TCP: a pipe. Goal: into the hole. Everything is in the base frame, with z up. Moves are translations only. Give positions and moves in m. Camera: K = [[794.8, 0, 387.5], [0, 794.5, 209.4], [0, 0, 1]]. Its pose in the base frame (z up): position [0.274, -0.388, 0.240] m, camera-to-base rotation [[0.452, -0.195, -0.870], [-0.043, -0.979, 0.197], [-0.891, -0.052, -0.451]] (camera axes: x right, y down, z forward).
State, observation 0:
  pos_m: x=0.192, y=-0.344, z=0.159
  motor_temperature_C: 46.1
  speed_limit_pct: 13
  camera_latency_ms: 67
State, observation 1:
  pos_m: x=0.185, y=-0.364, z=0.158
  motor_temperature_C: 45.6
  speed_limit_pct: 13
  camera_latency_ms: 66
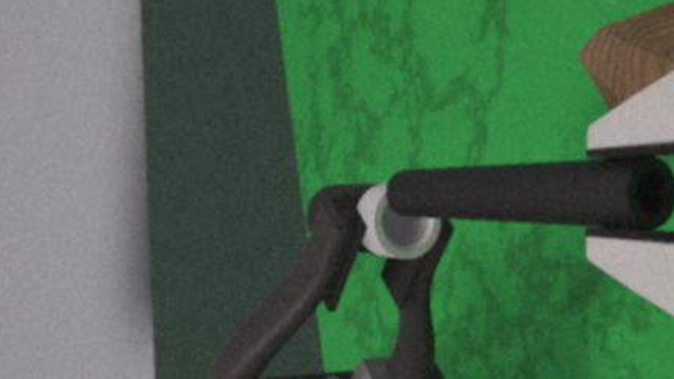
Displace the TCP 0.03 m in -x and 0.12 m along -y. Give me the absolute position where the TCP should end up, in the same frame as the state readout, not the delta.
x=0.155, y=-0.484, z=0.158

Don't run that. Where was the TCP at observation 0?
x=0.192, y=-0.344, z=0.159

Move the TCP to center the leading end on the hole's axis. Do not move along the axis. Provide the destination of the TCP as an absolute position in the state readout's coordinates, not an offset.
x=0.183, y=-0.370, z=0.141
